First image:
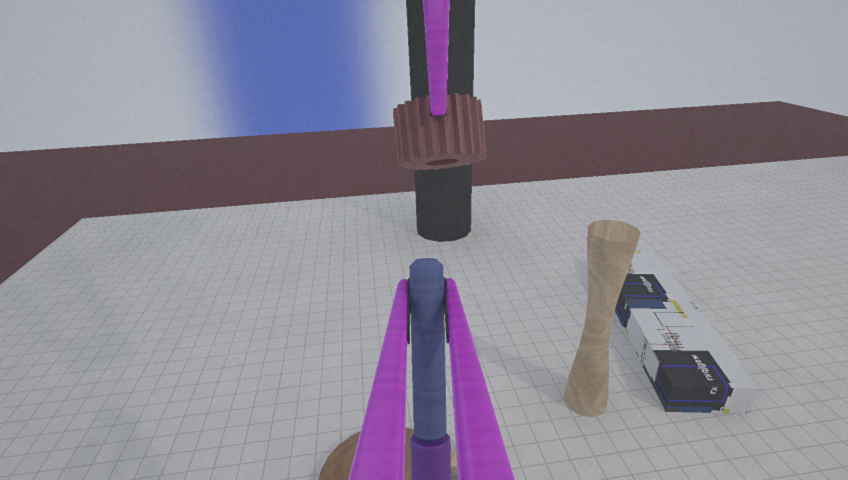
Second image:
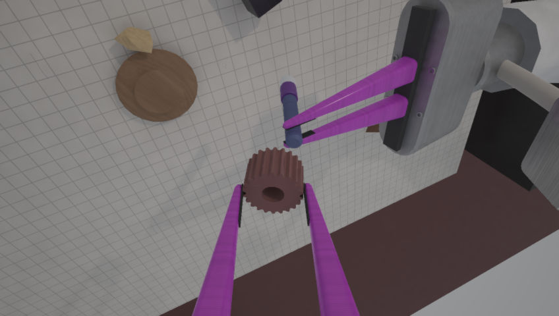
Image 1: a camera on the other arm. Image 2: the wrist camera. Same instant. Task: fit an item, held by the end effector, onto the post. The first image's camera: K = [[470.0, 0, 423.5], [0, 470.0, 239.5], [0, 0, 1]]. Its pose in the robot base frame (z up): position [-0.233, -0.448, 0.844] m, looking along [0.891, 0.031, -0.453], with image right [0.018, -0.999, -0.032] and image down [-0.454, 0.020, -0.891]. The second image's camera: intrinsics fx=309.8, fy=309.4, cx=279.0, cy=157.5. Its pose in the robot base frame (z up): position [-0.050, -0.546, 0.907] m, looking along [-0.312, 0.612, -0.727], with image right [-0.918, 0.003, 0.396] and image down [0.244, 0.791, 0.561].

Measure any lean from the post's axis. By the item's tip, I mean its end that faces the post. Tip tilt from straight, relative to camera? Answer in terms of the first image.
5° toward the camera.
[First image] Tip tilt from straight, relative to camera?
5° toward the camera.
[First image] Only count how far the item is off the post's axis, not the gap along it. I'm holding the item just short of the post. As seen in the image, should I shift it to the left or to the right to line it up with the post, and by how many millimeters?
To the left, 5.3 mm
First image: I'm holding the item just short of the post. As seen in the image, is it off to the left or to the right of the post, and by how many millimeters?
To the right, 5.3 mm
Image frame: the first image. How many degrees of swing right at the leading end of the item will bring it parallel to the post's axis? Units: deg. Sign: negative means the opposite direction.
-4
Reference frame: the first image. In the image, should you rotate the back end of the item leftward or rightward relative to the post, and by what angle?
Rightward, 4°
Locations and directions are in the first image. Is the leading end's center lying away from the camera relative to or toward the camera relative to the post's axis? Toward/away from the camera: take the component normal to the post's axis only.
Away
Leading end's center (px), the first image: (442, 162)
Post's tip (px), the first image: (426, 259)
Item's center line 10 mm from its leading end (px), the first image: (439, 129)
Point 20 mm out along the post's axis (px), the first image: (424, 189)
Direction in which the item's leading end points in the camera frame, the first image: [0.09, 1.00, 0.00]
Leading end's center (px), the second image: (275, 168)
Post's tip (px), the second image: (294, 143)
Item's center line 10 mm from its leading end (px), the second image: (273, 183)
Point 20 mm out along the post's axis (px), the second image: (296, 165)
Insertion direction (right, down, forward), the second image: [-0.03, -0.61, 0.79]
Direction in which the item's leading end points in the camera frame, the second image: [0.06, -0.67, 0.74]
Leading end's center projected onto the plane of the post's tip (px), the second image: (274, 136)
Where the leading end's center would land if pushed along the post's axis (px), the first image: (443, 254)
